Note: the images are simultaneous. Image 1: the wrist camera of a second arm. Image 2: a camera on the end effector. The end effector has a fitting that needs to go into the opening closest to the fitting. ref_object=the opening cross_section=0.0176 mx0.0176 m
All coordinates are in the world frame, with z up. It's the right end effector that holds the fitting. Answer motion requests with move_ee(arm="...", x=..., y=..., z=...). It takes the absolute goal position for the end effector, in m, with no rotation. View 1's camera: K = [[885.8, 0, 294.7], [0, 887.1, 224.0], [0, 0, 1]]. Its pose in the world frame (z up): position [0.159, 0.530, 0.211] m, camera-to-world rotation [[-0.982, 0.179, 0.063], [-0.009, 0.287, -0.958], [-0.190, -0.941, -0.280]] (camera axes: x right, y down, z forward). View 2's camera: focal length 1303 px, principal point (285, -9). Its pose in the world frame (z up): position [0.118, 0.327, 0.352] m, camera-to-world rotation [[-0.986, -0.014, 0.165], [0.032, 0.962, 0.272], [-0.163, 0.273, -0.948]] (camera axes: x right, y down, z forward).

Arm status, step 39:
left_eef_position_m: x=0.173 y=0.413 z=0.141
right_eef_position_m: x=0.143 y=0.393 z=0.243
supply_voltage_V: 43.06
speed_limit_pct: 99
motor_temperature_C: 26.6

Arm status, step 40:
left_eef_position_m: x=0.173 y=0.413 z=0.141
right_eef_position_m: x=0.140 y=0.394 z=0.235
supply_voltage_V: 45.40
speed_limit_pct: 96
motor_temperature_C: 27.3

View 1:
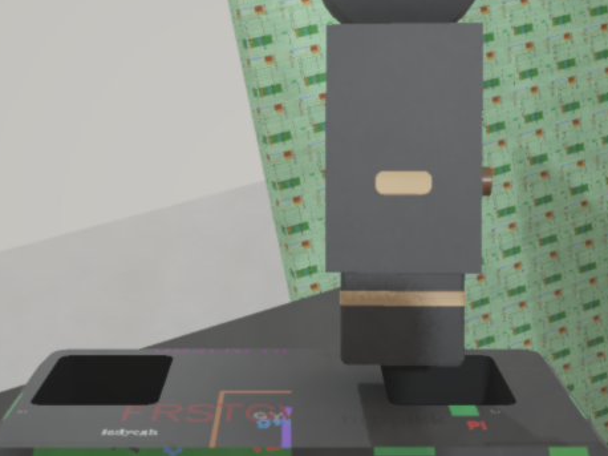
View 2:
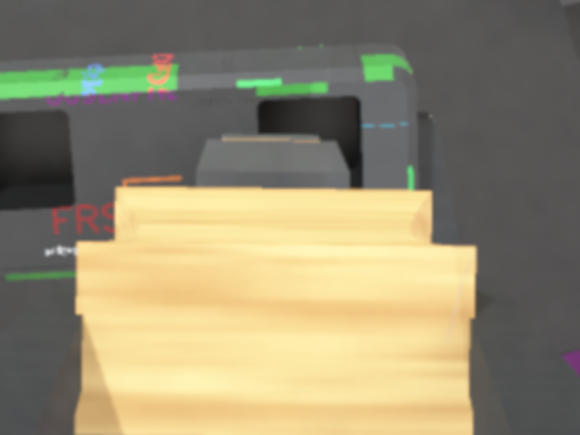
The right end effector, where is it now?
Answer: x=0.140 y=0.394 z=0.235
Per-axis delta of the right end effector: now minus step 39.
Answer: x=-0.003 y=0.001 z=-0.008
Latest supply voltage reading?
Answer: 45.40 V
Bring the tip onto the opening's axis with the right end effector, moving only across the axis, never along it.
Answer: move_ee(arm="right", x=0.133, y=0.390, z=0.233)
